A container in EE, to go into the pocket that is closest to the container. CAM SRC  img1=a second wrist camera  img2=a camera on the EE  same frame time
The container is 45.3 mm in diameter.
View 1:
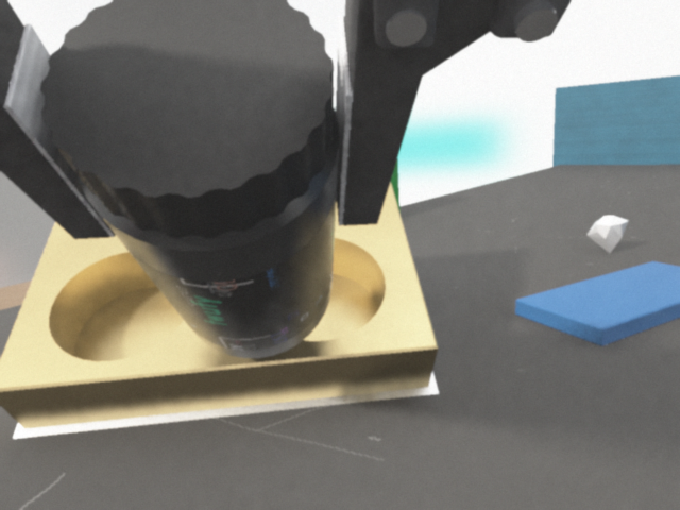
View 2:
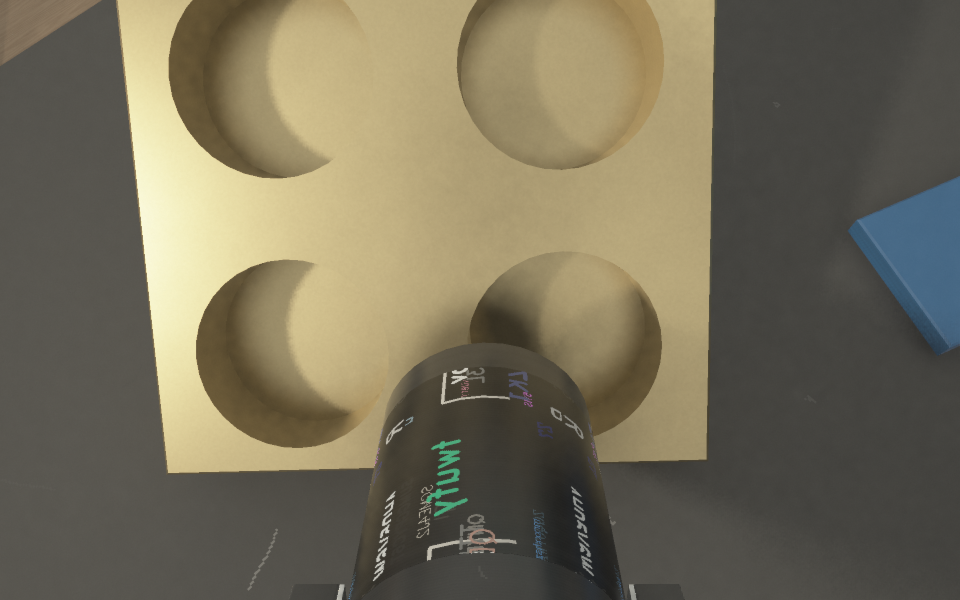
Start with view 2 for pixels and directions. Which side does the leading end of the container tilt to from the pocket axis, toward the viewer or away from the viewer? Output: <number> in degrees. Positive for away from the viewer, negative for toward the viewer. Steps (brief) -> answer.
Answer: Leading end at (486, 425)
30 mm back along its center line: (486, 523)
If it were straight, that would be at (484, 478)
The difference has a component of 47.8 px away from the viewer
At about 5.08 px/mm, that's 47.8 / 5.08 = 9.4 mm
Its tail end leans asin(9.4 / 30) = 18° that way, so its leading end points toward the viewer
Answer: -18
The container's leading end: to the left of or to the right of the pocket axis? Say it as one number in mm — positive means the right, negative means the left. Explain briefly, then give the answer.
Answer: Leading end at (486, 425), pocket at (564, 348)
Gap along the axis ≈ 17.2 mm
Pushed straight in, it lands at (487, 402)
Its miss has a component of 83.7 px to the left
Scale that way ≈ 4.12 px/mm
Offset = 83.7 / 4.12 = 20.3 mm
Answer: -20.3
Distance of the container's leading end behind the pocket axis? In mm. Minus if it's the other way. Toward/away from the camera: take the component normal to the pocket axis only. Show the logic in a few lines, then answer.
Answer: View 2: leading end at (486, 425), pocket at (564, 348)
View 1: leading end at (256, 285), pocket at (317, 283)
Let g be the gap along the axis, d the offset away from view 2's camera, and s the offset to the right in view 2
s ≈ -20.3 mm
In view 2 it looks 9.9 mm out along the axis: 0.24 g + 0.95 d + 0.22 s = 9.9
In view 1 it looks 0.6 mm out along the axis: 0.64 g - 0.76 d + 0.12 s = 0.6
Solving: g = 17.5 mm, d = 10.7 mm
Answer: 10.7
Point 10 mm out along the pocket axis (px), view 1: (316, 264)
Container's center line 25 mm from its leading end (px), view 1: (245, 249)
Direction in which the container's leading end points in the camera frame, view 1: [-0.03, 0.42, 0.91]
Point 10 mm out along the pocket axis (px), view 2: (568, 358)
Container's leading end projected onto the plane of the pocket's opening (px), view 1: (263, 319)
